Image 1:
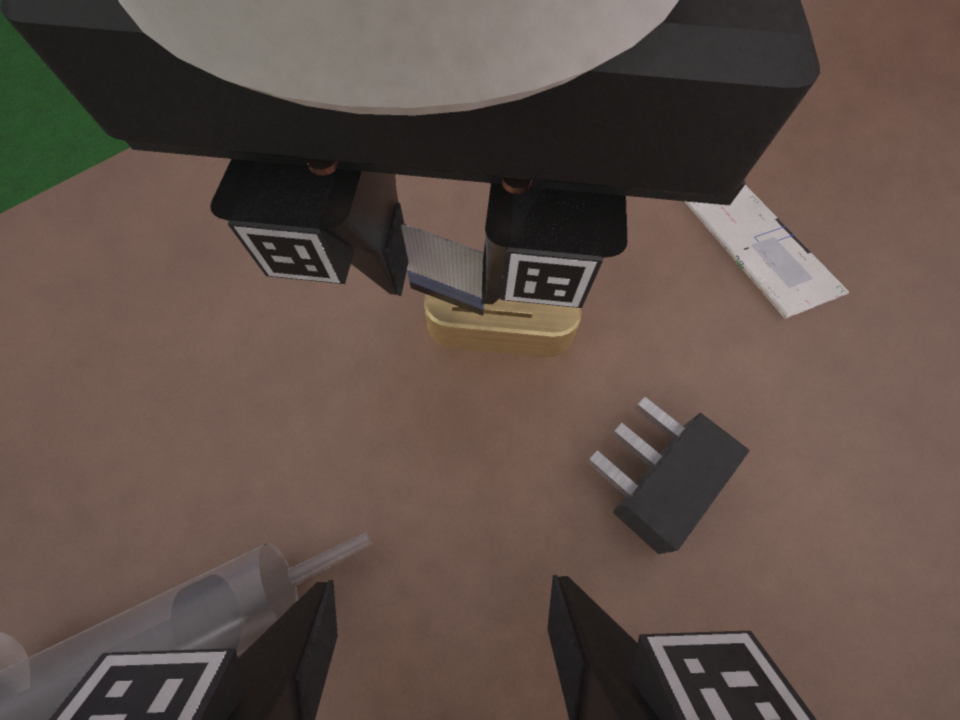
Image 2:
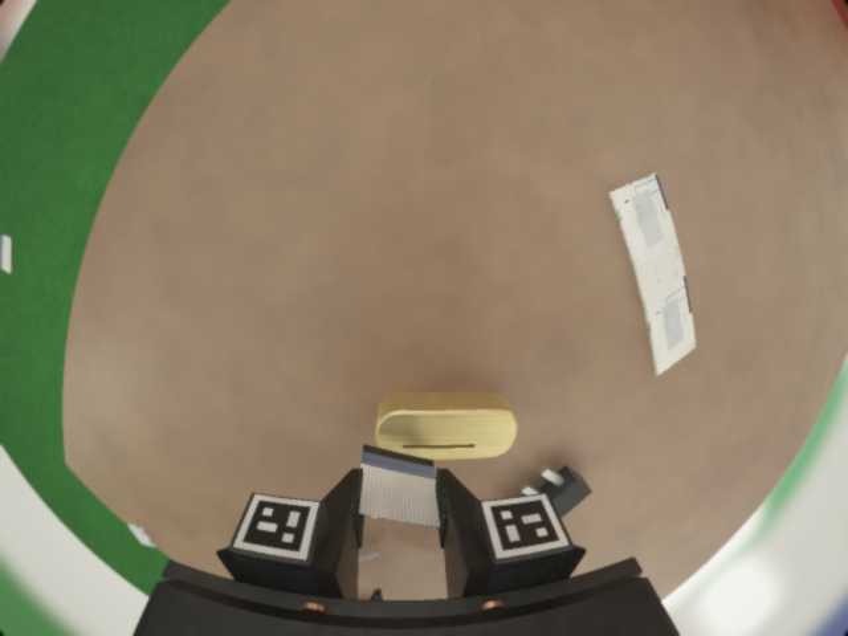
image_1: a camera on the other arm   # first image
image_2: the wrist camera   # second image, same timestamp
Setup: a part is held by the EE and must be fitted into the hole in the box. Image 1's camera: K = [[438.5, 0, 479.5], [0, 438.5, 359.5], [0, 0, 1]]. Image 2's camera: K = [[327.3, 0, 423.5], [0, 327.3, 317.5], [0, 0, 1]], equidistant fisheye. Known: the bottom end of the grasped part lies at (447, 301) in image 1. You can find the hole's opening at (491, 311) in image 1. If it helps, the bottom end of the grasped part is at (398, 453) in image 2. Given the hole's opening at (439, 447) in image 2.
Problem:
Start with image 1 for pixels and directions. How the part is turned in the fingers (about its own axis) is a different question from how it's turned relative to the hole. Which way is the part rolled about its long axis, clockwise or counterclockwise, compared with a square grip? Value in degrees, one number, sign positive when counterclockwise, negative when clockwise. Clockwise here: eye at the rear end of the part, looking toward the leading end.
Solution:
-17
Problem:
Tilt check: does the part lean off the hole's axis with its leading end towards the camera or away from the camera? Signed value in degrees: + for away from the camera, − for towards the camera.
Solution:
3
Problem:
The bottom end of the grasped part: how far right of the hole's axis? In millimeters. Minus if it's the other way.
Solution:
-14.3
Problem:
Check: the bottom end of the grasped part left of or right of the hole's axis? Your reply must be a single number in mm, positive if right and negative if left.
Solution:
-14.3
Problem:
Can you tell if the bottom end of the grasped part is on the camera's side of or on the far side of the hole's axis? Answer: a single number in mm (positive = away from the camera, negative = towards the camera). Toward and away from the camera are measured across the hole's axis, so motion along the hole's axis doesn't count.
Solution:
2.1
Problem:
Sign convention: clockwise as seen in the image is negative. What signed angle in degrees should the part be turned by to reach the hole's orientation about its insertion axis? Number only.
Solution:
17
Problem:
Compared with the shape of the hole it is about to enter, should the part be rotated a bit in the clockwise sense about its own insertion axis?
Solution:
No
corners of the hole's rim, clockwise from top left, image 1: (452, 306), (532, 313), (531, 317), (451, 310)
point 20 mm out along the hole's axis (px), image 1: (493, 272)
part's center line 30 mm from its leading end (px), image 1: (440, 239)
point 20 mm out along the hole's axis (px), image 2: (444, 484)
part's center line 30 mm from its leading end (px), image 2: (399, 520)
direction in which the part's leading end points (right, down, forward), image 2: [-0.07, -0.30, 0.95]
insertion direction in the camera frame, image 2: [-0.05, -0.24, 0.97]
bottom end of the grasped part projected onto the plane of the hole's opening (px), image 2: (398, 447)
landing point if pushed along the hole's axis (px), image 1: (447, 307)
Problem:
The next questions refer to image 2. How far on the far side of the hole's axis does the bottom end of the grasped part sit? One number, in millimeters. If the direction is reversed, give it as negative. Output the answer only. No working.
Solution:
-1.1
